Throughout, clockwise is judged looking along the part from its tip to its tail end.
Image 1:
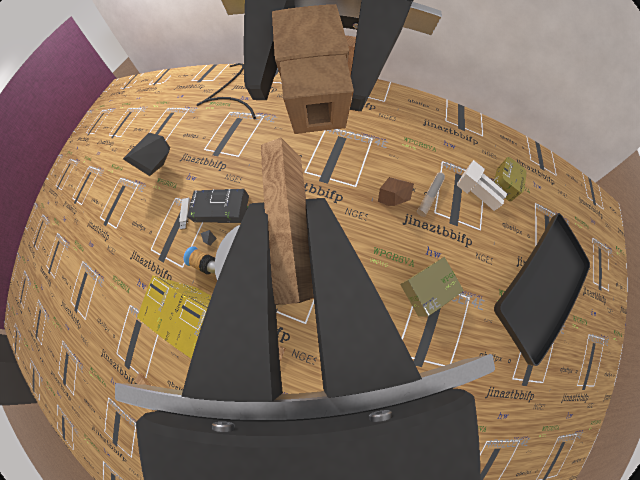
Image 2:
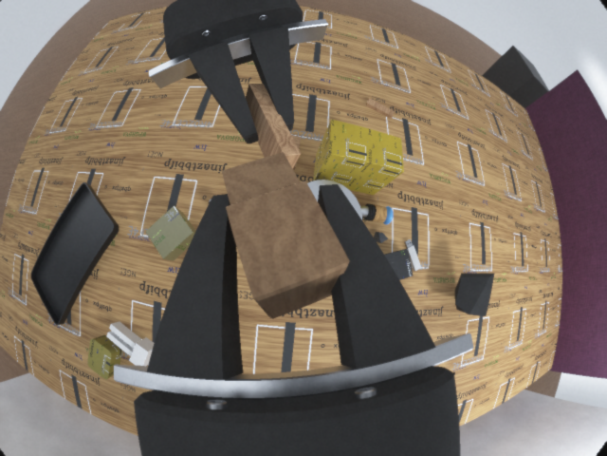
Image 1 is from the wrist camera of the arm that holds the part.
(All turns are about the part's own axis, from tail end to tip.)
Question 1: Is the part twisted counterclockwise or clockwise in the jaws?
Clockwise
